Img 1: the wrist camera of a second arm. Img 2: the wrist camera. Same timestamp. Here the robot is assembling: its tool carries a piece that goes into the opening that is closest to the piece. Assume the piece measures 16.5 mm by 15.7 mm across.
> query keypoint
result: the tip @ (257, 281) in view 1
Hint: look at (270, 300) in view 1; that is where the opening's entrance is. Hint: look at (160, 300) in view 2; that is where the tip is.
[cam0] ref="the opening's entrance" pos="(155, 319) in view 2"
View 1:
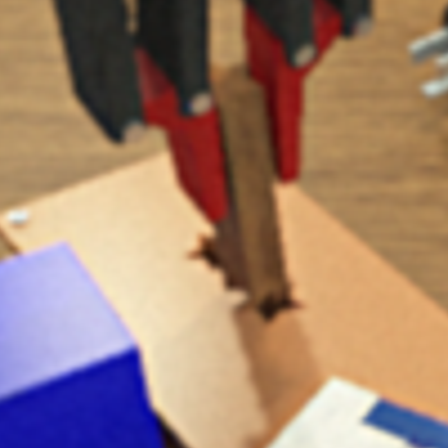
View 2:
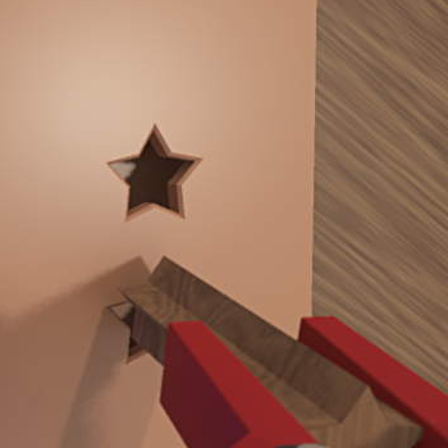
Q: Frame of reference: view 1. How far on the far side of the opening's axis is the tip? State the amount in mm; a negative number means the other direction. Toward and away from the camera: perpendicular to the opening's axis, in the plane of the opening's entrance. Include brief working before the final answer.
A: View 1: tip at (257, 281), opening at (270, 300)
View 2: tip at (160, 300), opening at (155, 319)
Let g be the gap along the axis, d the offset away from view 1's camera, and s the offset to the right in view 1
s ≈ -2.6 mm
In view 1 it looks 5.1 mm out along the axis: 0.78 g + 0.63 d = 5.1
In view 2 it looks -3.7 mm across the axis (down is positive): -0.99 d + 0.1 s = -3.7
Solving: g = 3.7 mm, d = 3.5 mm
Answer: 3.5
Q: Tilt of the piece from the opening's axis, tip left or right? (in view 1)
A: Right
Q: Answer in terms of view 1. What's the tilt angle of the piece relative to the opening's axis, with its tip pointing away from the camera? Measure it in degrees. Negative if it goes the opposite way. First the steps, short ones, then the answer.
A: Tip at (257, 281)
50 mm back along its center line: (232, 133)
If it were straight, that would be at (236, 109)
The difference has a component of 20.0 px closer to the camera
At about 2.31 px/mm, that's 20.0 / 2.31 = 8.7 mm
Its tail end leans asin(8.7 / 50) = 10° that way, so its tip points farther from the camera
Answer: 10
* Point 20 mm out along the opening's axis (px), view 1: (263, 236)
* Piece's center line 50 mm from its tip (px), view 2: (297, 404)
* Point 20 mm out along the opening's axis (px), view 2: (211, 338)
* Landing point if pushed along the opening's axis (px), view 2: (151, 297)
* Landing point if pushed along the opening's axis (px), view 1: (259, 293)
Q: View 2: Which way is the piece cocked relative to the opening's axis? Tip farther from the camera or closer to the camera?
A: Farther
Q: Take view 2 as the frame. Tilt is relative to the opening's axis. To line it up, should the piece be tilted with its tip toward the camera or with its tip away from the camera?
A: Tilt it 3° with its tip toward the camera.
